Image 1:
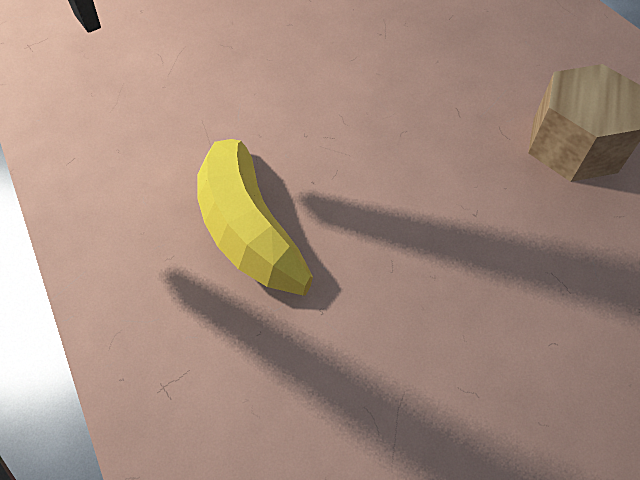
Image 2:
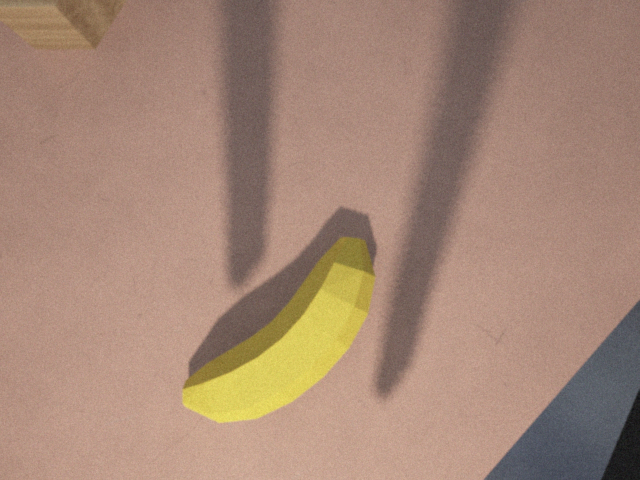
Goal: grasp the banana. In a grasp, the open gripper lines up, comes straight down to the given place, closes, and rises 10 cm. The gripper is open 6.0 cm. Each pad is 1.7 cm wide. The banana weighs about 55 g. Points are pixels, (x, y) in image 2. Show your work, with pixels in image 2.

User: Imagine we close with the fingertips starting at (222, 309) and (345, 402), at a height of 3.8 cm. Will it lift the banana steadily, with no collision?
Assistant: Way in: clear.
Between the pads: nothing. They close 0.9 cm short of it.
Answer: No.
